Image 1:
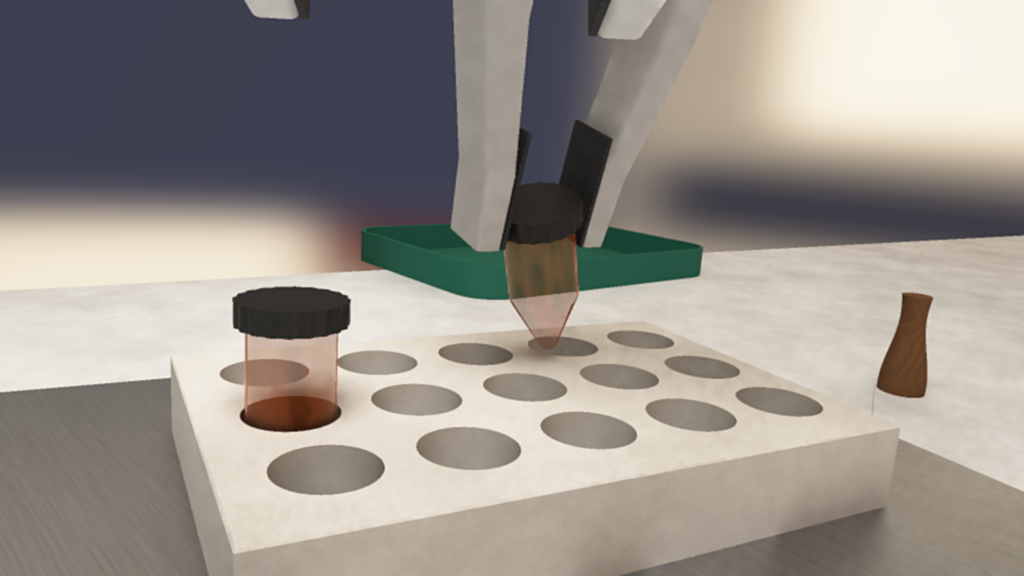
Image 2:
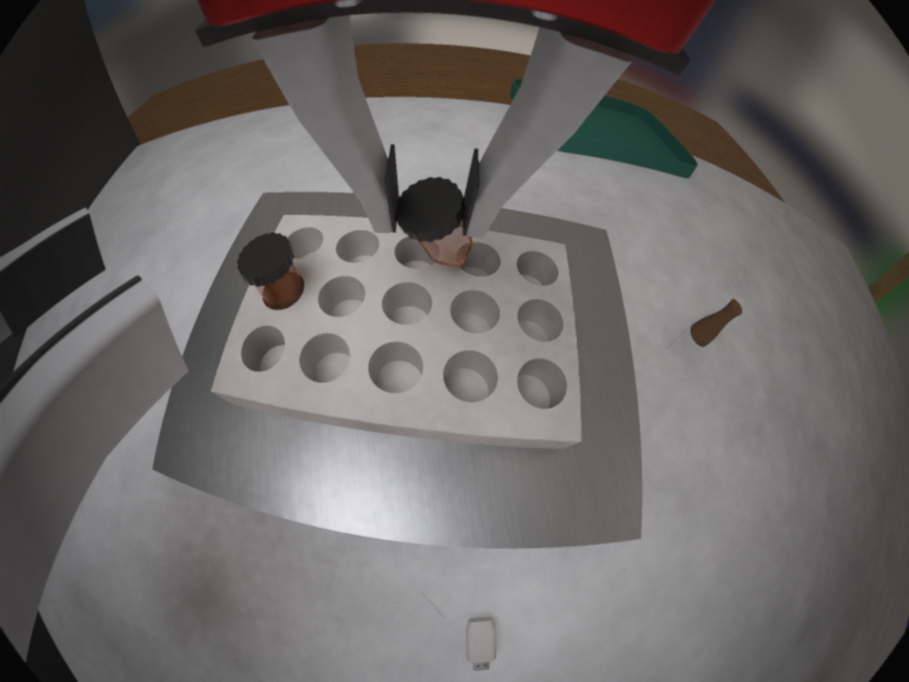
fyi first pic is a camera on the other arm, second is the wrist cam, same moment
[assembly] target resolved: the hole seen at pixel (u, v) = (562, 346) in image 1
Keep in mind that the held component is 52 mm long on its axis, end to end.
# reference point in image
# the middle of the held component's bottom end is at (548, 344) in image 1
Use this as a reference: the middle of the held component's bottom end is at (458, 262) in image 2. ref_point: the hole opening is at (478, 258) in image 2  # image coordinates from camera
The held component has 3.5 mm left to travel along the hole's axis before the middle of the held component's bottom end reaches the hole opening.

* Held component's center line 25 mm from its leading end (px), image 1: (542, 280)
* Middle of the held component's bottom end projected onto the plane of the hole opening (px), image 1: (547, 354)
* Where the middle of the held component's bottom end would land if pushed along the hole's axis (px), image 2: (458, 266)
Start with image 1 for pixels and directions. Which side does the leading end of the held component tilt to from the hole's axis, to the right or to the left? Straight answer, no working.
Right
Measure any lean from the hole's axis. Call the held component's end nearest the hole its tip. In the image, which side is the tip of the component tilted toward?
Right
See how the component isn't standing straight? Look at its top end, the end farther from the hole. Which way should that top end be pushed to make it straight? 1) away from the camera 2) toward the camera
1
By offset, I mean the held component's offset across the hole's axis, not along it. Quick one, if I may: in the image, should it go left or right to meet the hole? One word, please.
right
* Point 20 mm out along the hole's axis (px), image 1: (567, 289)
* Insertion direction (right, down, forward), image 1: [-0.07, 0.98, 0.21]
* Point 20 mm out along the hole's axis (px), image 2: (484, 233)
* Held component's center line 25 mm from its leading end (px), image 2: (446, 238)
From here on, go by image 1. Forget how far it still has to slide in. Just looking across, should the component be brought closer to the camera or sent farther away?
farther away
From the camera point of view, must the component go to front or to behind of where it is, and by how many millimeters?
To behind, 11.7 mm
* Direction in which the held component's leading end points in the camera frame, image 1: [0.09, 0.83, 0.54]
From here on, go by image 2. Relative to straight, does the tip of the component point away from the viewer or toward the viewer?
away
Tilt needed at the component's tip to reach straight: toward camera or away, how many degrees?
Toward, 16°
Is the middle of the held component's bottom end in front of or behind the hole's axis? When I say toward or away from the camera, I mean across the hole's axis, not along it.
In front
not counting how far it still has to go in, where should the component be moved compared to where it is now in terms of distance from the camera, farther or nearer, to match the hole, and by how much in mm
farther, 8.1 mm
